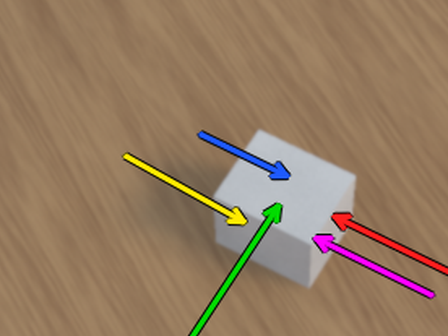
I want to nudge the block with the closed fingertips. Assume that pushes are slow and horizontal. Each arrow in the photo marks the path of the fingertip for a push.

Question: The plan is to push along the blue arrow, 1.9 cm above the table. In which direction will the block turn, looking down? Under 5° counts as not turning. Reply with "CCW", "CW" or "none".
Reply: CW
